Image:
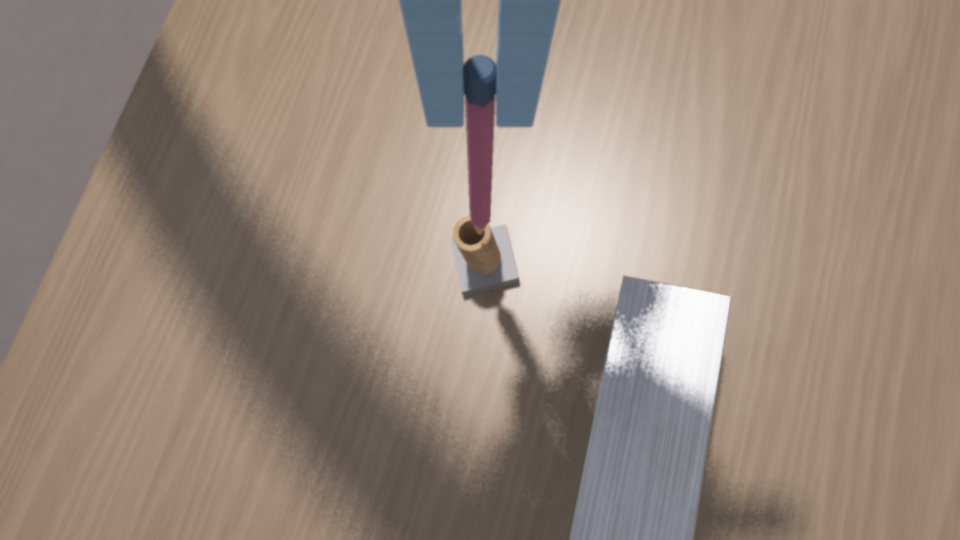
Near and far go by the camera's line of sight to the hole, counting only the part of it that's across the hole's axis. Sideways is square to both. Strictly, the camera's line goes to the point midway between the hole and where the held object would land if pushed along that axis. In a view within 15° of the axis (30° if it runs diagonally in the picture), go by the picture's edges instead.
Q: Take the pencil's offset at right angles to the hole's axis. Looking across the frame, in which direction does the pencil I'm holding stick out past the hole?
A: To the right.
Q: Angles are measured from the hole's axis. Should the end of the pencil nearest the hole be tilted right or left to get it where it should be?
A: right
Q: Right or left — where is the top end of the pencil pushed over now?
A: It is pushed over to the right.
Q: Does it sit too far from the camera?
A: No.
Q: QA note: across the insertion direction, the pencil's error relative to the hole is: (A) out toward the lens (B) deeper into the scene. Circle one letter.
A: A
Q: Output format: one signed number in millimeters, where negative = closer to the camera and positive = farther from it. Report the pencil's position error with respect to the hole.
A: -5
